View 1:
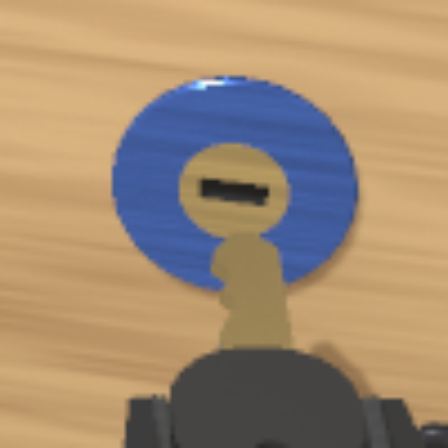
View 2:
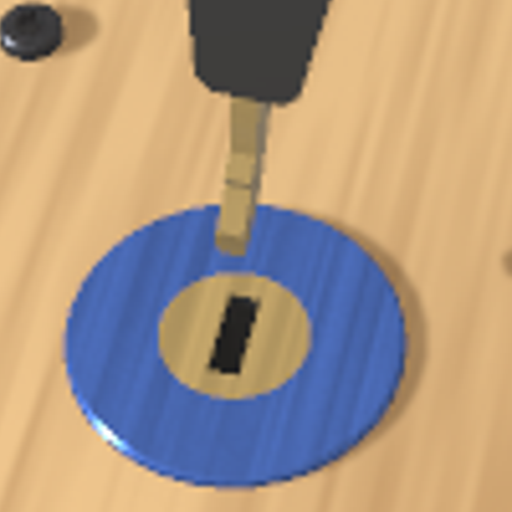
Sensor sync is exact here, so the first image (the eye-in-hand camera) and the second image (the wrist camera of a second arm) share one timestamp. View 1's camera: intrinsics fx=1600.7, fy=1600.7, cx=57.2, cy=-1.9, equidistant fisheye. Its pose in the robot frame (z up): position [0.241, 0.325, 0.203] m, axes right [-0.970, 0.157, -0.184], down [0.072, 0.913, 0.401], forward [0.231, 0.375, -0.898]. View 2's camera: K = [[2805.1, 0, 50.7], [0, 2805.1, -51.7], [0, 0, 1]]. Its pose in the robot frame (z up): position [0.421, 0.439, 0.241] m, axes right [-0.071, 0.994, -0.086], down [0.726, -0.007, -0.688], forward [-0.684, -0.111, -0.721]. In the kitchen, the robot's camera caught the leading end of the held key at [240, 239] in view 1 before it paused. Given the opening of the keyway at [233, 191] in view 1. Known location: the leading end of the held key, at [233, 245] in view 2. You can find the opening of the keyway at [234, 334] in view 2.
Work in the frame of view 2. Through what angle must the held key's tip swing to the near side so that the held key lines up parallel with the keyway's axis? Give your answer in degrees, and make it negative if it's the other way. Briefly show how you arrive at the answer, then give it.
If it were straight, the held key would be seen about 38° from end-on
It's seen about 47° from end-on
Its tail end leans 47 - 38 = 9° to the far side, so its tip points to the near side
=> -9
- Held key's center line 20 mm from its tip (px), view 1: [255, 350]
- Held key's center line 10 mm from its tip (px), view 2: [244, 163]
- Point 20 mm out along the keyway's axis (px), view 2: [225, 200]
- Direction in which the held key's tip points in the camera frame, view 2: [-0.05, 0.79, 0.61]
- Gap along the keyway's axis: 11.1 mm
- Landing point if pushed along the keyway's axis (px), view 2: [238, 318]
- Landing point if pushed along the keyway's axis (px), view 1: [248, 193]
